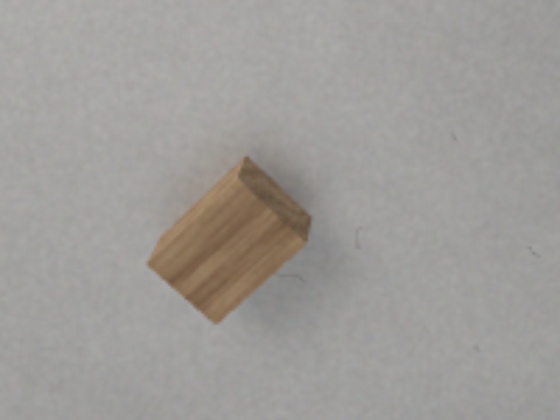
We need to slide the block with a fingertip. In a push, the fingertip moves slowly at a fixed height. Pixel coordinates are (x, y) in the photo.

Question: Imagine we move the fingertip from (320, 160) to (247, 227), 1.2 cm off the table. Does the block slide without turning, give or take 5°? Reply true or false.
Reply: true
